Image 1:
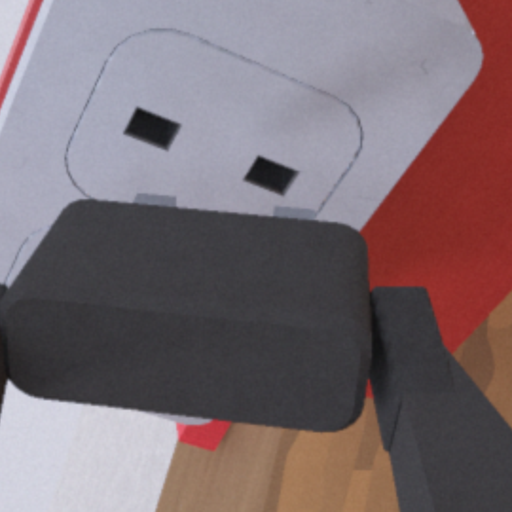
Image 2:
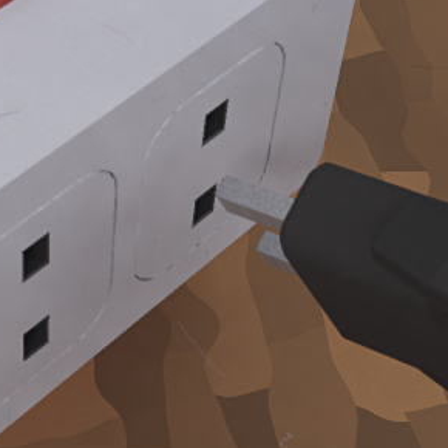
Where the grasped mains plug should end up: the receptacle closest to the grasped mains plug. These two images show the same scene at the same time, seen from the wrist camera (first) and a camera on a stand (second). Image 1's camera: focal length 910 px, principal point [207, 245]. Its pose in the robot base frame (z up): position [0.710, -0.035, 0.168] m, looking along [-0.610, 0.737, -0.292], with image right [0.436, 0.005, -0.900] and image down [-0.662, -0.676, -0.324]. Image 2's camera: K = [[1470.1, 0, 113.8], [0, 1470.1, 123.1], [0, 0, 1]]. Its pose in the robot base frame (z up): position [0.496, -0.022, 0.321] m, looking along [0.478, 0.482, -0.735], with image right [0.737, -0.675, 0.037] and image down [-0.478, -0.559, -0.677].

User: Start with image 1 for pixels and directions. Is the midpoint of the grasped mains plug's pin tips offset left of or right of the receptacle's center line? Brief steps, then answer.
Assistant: Leading end at [224, 211], receptacle at [213, 153]
Gap along the axis ≈ 11.0 mm
Pushed straight in, it lands at [222, 171]
Its miss has a component of 9.0 px right
Scale that way ≈ 5.96 px/mm
Offset = 9.0 / 5.96 = 1.5 mm
=> right

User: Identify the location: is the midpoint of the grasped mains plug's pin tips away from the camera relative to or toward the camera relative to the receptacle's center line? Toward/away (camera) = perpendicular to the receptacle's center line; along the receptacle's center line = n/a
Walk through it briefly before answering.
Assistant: Image 1: leading end at [224, 211], receptacle at [213, 153]
Image 2: leading end at [244, 220], receptacle at [209, 165]
Let g be the gap along the axis, d the offset away from image 1's camera, and s the offset to the right in image 1
s ≈ 1.5 mm
In image 1 it looks 9.3 mm out along the axis: 0.56 g + 0.83 d - 0.01 s = 9.3
In image 2 it looks 10.5 mm out along the axis: 0.92 g - 0.05 d + 0.39 s = 10.5
Solving: g = 11.0 mm, d = 3.8 mm
=> away

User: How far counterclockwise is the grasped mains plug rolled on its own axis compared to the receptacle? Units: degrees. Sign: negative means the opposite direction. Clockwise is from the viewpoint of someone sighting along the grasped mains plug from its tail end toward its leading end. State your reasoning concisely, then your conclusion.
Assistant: Across its leading end, its midline runs from [138, 203] to [313, 219]
Matched to the receptacle, that would run from [146, 170] to [302, 251]
So it's rolled about 24° counterclockwise
=> 24

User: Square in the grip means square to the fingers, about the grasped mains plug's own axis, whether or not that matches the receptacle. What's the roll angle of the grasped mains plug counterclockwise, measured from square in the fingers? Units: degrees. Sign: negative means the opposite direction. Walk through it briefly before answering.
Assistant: Across its leading end, its midline runs from [138, 203] to [313, 219]
Square in the fingers, that would run from [138, 204] to [313, 218]
So it's rolled about 1° clockwise
=> -1

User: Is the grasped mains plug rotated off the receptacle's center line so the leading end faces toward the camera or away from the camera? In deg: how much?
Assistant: away, 14°

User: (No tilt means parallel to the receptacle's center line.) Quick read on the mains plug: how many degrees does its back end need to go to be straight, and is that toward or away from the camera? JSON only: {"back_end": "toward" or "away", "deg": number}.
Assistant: {"back_end": "away", "deg": 14}

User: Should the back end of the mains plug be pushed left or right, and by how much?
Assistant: Right, 8°

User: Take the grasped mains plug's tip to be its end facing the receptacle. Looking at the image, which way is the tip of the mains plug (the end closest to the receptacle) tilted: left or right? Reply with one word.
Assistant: right
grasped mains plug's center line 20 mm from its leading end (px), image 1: [207, 269]
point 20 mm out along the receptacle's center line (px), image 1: [215, 228]
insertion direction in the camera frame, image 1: [-0.02, -0.64, 0.77]
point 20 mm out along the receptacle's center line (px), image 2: [297, 230]
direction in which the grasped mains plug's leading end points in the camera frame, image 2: [-0.79, -0.28, 0.55]
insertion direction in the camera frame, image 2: [-0.71, -0.54, 0.46]
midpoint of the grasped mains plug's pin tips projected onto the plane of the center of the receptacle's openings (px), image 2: [198, 185]
